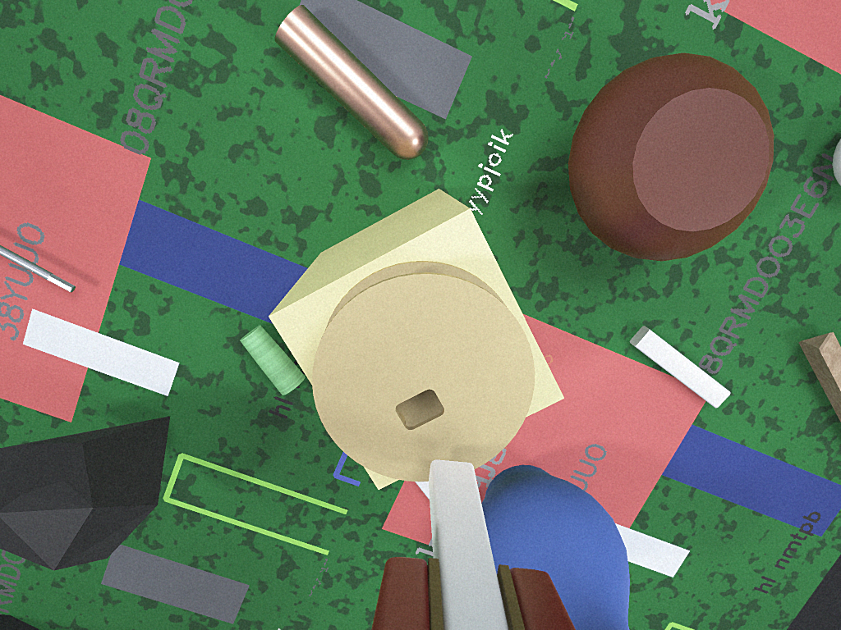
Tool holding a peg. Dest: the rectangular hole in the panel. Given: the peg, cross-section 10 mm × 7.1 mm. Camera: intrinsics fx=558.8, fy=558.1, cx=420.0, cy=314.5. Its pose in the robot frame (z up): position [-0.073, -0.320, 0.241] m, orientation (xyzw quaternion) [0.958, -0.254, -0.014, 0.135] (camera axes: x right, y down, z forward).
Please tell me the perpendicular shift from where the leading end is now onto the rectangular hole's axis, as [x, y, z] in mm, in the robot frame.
[0.6, 15.2, 0.0]
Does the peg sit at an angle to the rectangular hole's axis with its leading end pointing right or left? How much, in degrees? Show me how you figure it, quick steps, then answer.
Leading end at (450, 474)
30 mm back along its center line: (463, 565)
If it were straight, that would be at (466, 564)
The difference has a component of 3.4 px left
At about 5.55 px/mm, that's 3.4 / 5.55 = 0.6 mm
Its back end leans asin(0.6 / 30) = 1° that way, so its leading end points right
Answer: right, 1°
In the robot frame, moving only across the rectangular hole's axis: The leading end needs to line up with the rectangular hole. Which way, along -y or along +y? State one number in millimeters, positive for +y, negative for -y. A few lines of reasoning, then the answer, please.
Move right ≈ -5.1 mm, along [0.93, -0.37, 0.00]
Move to the far side ≈ -14.3 mm, along [-0.37, -0.93, 0.00]
y: -5.1 × -0.37 + -14.3 × -0.93 = 15.2 mm
Answer: 15.2
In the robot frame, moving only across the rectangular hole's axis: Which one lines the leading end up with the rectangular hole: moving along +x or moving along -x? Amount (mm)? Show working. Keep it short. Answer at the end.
Move right ≈ -5.1 mm, along [0.93, -0.37, 0.00]
Move to the far side ≈ -14.3 mm, along [-0.37, -0.93, 0.00]
x: -5.1 × 0.93 + -14.3 × -0.37 = 0.5 mm
Answer: +x, 0.5 mm
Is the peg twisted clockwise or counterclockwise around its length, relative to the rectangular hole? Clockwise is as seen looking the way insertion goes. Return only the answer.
clockwise
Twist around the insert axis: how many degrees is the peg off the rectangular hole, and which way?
34°, clockwise
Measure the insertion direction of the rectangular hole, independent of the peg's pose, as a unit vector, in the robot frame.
[0.00, 0.00, -1.00]
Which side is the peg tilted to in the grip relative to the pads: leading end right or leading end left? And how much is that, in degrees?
left, 1°
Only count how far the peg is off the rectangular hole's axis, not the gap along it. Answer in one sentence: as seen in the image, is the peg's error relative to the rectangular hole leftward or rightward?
Its error is rightward.
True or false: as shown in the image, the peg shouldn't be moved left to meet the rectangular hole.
False
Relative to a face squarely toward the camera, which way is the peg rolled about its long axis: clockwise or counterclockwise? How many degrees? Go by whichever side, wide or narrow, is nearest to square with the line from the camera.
clockwise, 14°
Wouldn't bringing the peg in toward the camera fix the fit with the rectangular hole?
Yes
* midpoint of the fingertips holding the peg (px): (466, 575)
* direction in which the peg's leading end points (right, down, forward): [-0.02, -0.27, 0.96]
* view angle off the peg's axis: 32°
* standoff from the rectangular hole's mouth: 6.3 mm
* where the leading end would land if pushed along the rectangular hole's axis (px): (448, 460)
